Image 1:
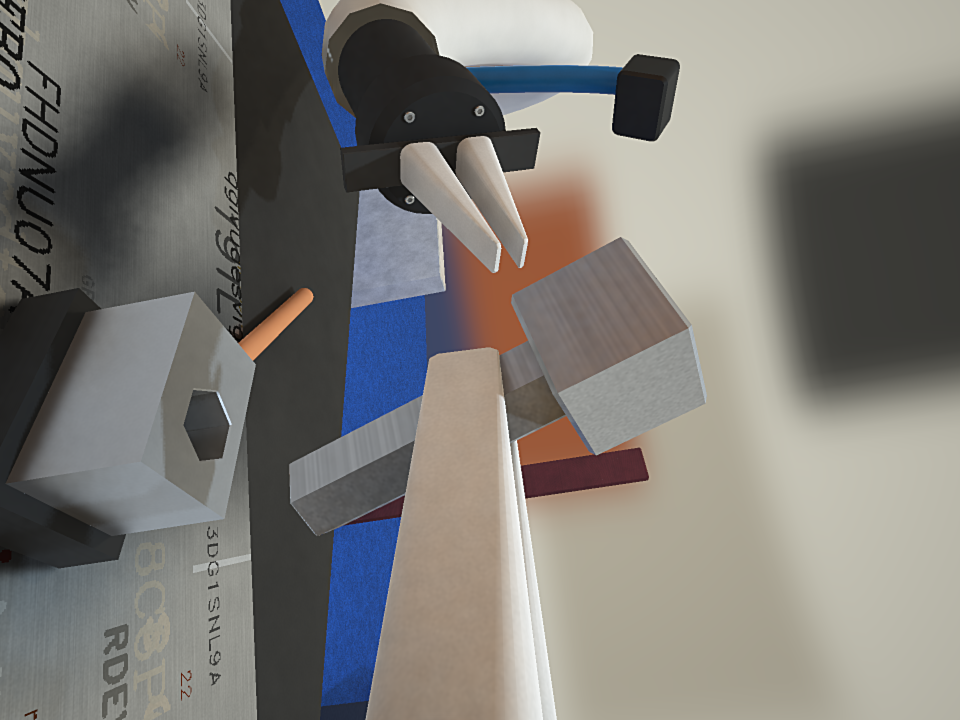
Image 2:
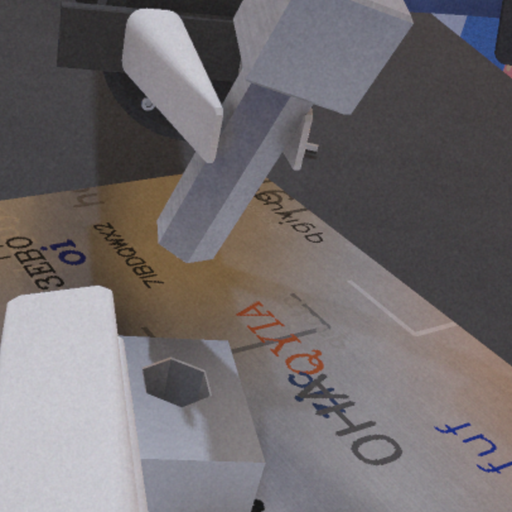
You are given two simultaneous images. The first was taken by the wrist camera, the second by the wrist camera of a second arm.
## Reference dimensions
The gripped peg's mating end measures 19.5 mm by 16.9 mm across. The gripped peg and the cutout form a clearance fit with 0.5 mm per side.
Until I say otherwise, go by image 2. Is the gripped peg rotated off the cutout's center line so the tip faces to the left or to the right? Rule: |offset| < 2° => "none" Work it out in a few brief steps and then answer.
Tip at (184, 240)
50 mm back along its center line: (267, 102)
If it were straight, that would be at (215, 74)
The difference has a component of 55.9 px to the right
At about 4.0 px/mm, that's 55.9 / 4.0 = 14.0 mm
Its back end leans asin(14.0 / 50) = 16° that way, so its tip points to the left
So: left
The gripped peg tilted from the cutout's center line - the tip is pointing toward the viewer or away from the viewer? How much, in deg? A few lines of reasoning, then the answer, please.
If it were straight, the gripped peg would be seen about 60° from end-on
It's seen about 53° from end-on
Its back end leans 60 - 53 = 7° toward the viewer, so its tip points away from the viewer
So: away, 7°
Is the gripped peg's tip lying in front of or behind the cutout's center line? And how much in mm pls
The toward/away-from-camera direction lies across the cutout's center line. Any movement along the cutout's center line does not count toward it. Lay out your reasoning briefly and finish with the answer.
Image 2: tip at (184, 240), cutout at (176, 381)
Image 1: tip at (312, 497), cutout at (209, 424)
Let g be the gap along the axis, d the offset away from image 2's camera, and s the offset to the right in image 2
s ≈ -5.6 mm
In image 2 it looks 39.6 mm out along the axis: 0.77 g + 0.63 d + 0.01 s = 39.6
In image 1 it looks 18.6 mm out along the axis: 0.86 g - 0.4 d - 0.33 s = 18.6
Solving: g = 31.1 mm, d = 25.0 mm
So: behind, 25.0 mm
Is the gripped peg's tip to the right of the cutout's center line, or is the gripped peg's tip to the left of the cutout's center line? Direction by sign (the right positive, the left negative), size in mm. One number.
-5.6
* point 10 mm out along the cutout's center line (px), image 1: (245, 418)
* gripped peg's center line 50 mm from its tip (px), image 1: (507, 399)
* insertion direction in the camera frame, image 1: [-0.98, 0.17, 0.08]
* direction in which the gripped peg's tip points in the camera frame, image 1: [-0.88, 0.46, 0.15]
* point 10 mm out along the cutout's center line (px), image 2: (181, 353)
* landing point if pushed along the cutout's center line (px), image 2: (167, 327)
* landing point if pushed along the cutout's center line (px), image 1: (183, 517)
